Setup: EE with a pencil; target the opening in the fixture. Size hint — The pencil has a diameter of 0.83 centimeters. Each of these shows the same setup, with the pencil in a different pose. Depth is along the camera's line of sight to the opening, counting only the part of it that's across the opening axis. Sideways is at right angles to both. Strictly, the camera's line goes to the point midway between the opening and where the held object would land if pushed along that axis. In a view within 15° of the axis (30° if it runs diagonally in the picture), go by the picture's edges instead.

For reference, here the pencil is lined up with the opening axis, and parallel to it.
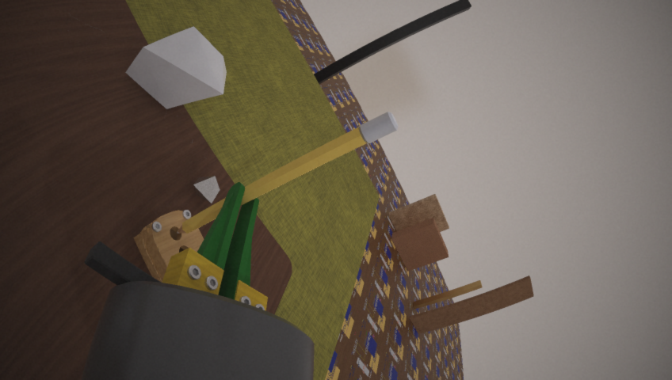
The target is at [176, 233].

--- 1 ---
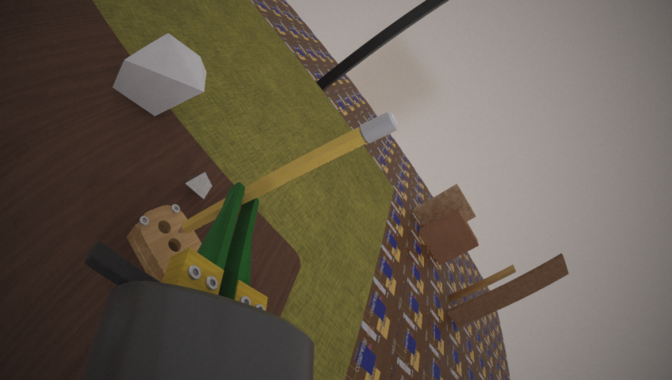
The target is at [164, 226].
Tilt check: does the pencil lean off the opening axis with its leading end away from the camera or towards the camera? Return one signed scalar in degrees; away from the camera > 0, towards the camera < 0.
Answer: 0

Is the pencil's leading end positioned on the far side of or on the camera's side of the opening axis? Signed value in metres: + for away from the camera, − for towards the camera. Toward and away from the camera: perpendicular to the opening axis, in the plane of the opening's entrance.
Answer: 0.0005

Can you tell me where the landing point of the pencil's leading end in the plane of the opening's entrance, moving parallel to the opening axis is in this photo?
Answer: [174, 235]

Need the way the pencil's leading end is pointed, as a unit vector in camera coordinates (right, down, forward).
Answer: [-0.85, 0.38, 0.36]

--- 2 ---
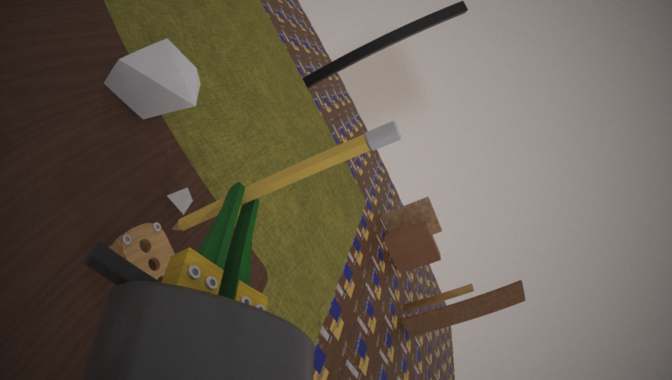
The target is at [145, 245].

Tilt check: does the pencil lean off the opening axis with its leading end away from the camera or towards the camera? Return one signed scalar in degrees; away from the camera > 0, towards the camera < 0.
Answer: -1

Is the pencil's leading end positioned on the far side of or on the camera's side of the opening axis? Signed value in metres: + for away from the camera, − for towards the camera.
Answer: 0.0097

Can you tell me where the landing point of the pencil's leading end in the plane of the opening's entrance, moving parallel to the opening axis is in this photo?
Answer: [155, 238]

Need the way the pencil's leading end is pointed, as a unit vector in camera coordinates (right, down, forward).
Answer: [-0.88, 0.34, 0.33]

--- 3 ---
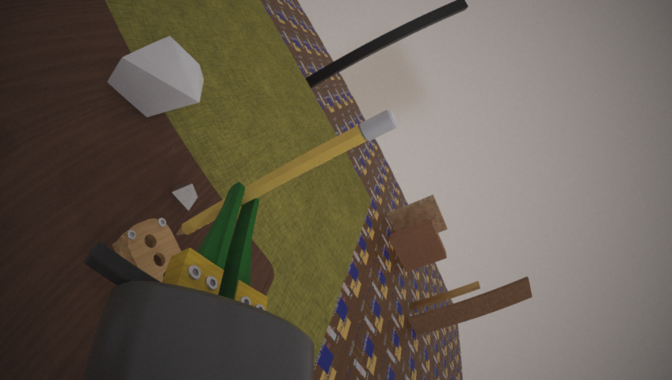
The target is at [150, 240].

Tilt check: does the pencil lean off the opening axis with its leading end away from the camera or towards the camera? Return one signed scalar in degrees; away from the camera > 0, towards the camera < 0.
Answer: -1

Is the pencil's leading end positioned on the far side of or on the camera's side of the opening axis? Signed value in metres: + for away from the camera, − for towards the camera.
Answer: 0.0081

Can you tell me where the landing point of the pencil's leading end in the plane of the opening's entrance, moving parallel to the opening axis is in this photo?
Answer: [162, 242]

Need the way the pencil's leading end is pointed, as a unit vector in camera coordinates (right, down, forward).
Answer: [-0.85, 0.39, 0.35]

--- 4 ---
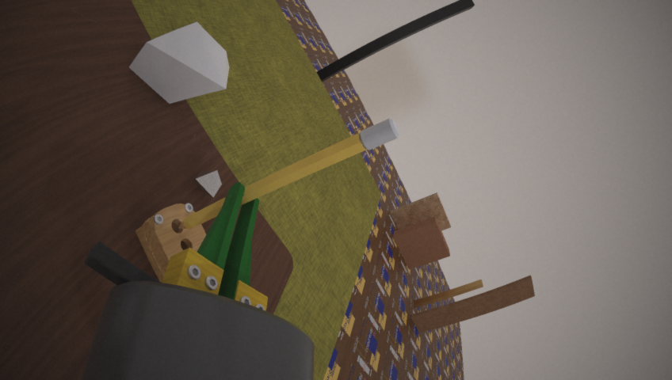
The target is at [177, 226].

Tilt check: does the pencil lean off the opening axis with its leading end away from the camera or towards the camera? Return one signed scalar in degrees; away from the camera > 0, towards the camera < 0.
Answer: 2

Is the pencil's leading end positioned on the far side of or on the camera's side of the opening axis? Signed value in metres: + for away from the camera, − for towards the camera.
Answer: 0.0003

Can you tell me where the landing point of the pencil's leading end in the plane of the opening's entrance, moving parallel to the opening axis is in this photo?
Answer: [179, 227]

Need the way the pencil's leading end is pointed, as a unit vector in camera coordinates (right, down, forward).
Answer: [-0.85, 0.34, 0.41]

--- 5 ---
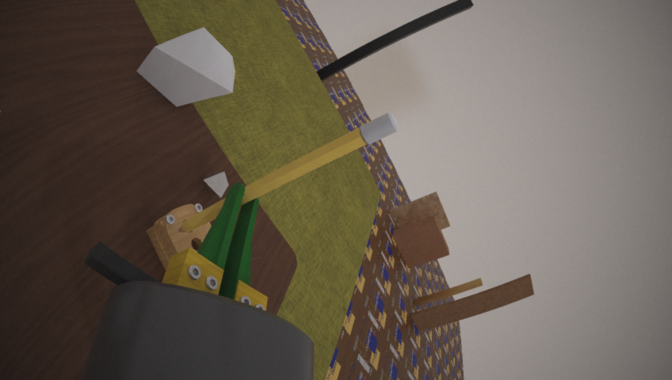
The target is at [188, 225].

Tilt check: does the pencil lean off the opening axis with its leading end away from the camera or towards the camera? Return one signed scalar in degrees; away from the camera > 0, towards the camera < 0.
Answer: 0

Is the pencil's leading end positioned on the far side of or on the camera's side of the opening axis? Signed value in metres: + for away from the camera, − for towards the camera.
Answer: -0.0115

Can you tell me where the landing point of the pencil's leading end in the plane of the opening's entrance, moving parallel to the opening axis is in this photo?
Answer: [176, 232]

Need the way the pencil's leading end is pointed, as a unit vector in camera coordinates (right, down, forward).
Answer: [-0.85, 0.37, 0.37]

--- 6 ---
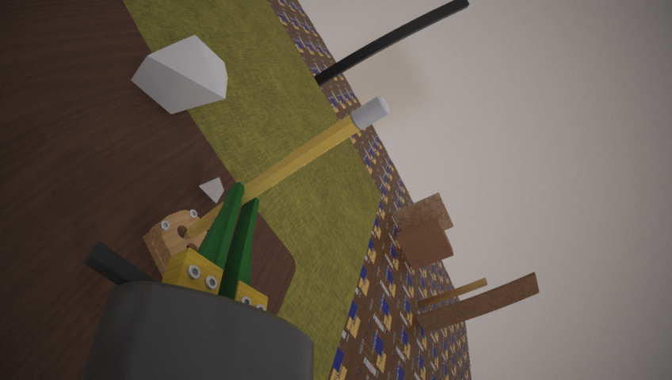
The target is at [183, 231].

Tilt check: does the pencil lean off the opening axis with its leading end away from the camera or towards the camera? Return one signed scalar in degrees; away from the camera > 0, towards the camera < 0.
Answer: 1

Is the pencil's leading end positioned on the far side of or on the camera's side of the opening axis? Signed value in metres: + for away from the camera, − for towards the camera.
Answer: -0.0083

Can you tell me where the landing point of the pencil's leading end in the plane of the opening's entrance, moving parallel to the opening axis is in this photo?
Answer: [178, 242]

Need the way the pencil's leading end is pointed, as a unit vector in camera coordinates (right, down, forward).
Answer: [-0.80, 0.45, 0.39]

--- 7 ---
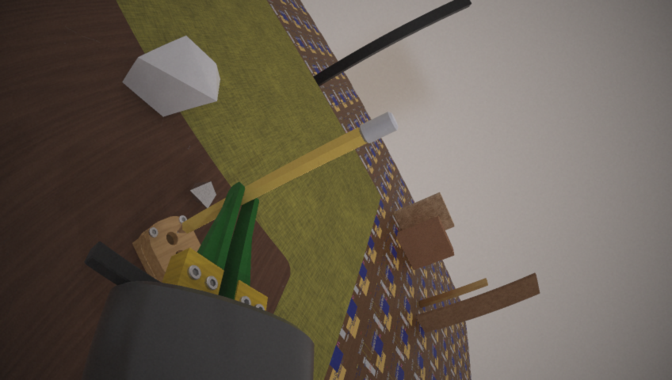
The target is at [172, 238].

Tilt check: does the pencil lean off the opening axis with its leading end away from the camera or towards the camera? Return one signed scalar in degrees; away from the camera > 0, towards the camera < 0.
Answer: -1

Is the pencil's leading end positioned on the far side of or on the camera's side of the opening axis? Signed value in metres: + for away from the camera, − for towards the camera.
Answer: -0.0013

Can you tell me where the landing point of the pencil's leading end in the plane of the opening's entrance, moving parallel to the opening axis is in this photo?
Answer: [169, 237]

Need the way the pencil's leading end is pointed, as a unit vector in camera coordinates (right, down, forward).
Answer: [-0.85, 0.38, 0.36]
